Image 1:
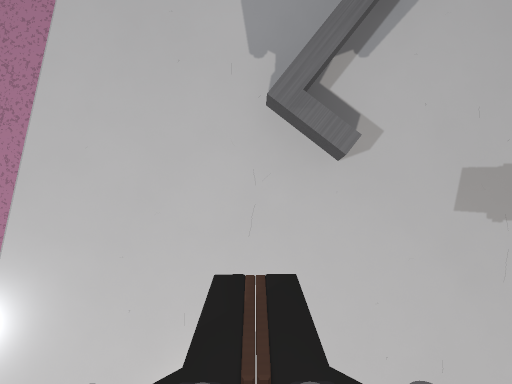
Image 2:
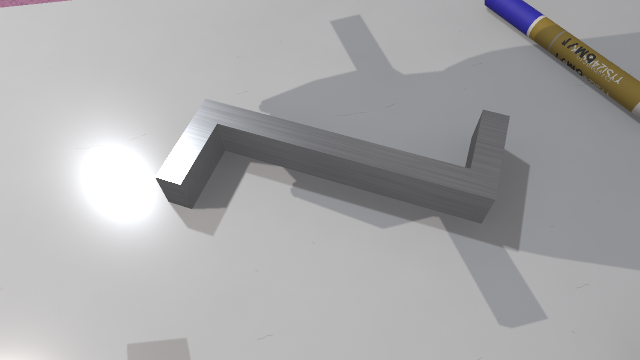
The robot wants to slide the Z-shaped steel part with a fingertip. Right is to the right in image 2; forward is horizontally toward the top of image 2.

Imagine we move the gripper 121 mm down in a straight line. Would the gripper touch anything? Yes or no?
No
